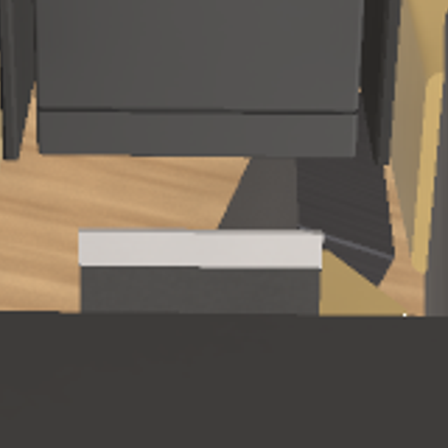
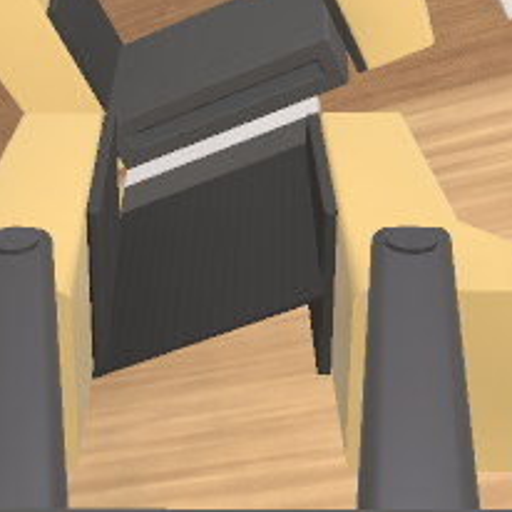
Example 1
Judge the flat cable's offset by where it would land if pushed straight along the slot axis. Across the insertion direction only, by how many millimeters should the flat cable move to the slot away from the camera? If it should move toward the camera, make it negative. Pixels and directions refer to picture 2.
+1 mm
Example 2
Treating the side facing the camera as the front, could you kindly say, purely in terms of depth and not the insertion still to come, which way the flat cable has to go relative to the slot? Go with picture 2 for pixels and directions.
Toward the back
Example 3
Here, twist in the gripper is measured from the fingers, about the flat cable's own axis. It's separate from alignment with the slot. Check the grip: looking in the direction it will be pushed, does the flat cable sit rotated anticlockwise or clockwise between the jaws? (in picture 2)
It sits rotated anticlockwise between the jaws.
